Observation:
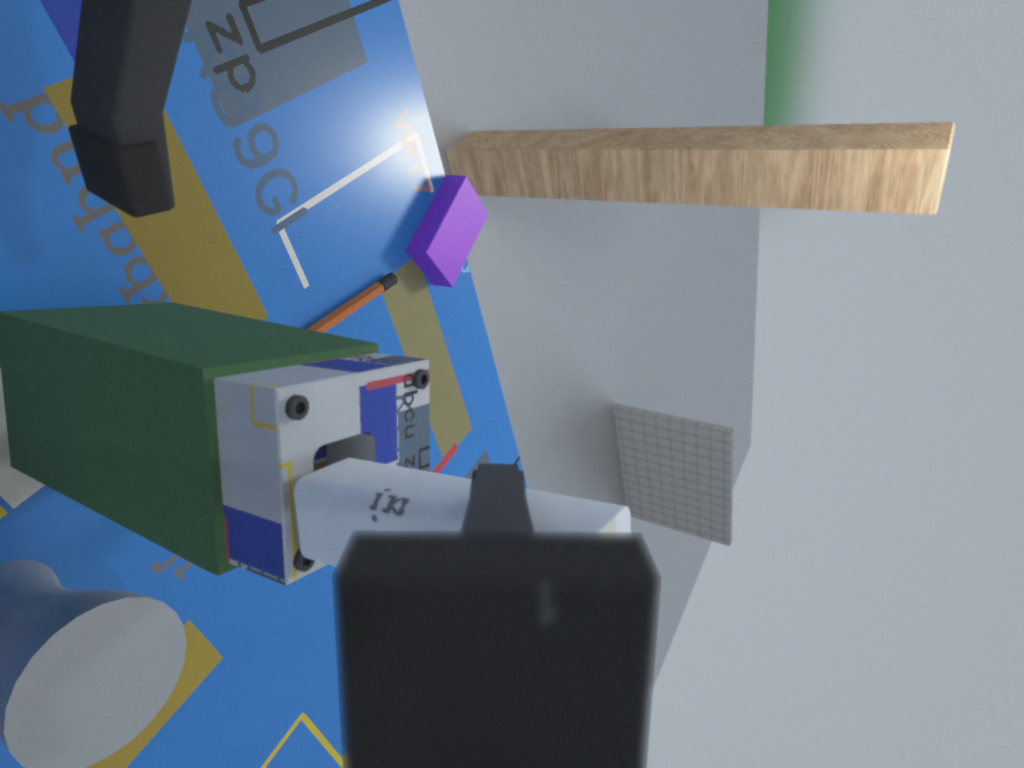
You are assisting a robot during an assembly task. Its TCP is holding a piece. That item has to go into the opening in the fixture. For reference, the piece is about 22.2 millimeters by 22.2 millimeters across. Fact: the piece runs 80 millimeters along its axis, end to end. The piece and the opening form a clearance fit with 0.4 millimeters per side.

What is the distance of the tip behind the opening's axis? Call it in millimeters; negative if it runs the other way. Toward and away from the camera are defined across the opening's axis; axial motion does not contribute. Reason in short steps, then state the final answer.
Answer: Tip at [330, 506], opening at [346, 478]
Gap along the axis ≈ 2.7 mm
Pushed straight in, it lands at [323, 504]
Its miss has a component of 14.2 px toward the viewer
Scale that way ≈ 2.59 px/mm
Offset = 14.2 / 2.59 = 5.5 mm
Final answer: -5.5

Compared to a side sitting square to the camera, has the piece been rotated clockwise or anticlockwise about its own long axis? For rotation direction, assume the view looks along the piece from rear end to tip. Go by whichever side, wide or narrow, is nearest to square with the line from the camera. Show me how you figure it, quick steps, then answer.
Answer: Across its tip, its midline runs from [325, 466] to [334, 545]
Square to the camera, that would run from [341, 465] to [317, 548]
So it's rolled about 30° anticlockwise
Final answer: anticlockwise

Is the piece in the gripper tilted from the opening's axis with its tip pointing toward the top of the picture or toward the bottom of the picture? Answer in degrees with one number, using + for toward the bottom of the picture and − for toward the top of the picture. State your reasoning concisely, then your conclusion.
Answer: Tip at [330, 506]
30 mm back along its center line: [418, 527]
If it were straight, that would be at [417, 532]
The difference has a component of 5.2 px toward the top of the picture
At about 4.26 px/mm, that's 5.2 / 4.26 = 1.2 mm
Its rear end leans asin(1.2 / 30) = 2° that way, so its tip points toward the bottom of the picture
Final answer: 2
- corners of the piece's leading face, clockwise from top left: [292, 480], [355, 454], [363, 529], [301, 562]
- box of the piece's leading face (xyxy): [292, 454, 363, 562]
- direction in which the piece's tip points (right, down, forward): [-0.85, -0.07, 0.52]
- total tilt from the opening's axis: 2°
